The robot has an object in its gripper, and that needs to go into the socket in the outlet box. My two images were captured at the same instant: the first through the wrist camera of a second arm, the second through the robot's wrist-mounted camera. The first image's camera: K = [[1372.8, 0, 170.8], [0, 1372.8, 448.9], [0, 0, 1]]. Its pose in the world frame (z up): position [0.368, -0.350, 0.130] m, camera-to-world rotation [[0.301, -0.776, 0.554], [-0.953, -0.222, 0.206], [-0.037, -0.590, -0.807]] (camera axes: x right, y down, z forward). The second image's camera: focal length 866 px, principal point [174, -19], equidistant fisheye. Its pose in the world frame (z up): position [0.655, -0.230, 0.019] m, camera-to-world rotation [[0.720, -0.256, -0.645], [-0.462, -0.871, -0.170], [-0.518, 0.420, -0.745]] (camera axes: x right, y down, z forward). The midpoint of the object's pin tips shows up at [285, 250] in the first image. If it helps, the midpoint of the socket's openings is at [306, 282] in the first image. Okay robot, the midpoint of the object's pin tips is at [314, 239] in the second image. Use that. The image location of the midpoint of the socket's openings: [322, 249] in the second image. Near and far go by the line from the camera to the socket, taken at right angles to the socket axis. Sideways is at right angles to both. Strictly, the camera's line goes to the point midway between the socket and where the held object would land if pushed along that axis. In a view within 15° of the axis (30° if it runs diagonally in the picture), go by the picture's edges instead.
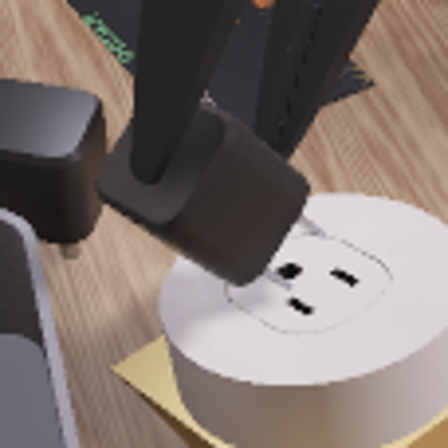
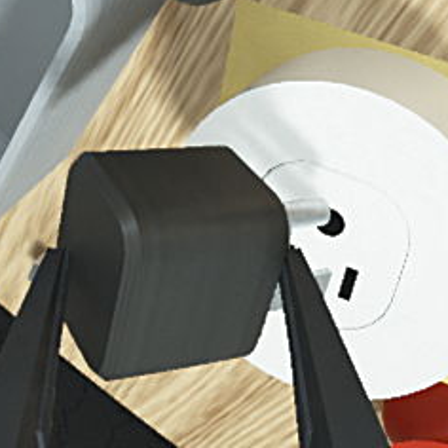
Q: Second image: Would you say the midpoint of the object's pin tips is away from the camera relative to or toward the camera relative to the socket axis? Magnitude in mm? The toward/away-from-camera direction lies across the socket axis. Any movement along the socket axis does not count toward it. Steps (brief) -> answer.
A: The second image: leading end at [314, 239], socket at [322, 249]
The first image: leading end at [285, 250], socket at [306, 282]
Let g be the gap along the axis, d the offset away from the second image's camera, and s the offset to the right in the second image
s ≈ -2.1 mm
In the second image it looks -0.5 mm out along the axis: 0.58 g + 0.81 d + 0.01 s = -0.5
In the first image it looks 7.4 mm out along the axis: 0.8 g - 0.57 d + 0.18 s = 7.4
Solving: g = 6.2 mm, d = -5.0 mm
=> Toward, 5.0 mm
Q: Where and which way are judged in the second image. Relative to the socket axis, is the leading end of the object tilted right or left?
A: Right
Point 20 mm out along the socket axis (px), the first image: [295, 203]
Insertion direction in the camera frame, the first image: [0.18, 0.72, 0.67]
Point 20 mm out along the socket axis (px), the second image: [277, 305]
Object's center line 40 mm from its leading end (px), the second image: [97, 266]
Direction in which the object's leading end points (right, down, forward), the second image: [0.88, 0.04, 0.46]
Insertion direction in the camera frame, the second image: [0.50, -0.21, 0.84]
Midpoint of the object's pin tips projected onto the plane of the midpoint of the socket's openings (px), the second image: [327, 223]
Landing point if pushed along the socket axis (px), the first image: [288, 273]
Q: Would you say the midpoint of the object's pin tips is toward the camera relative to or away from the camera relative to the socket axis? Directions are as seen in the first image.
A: Away
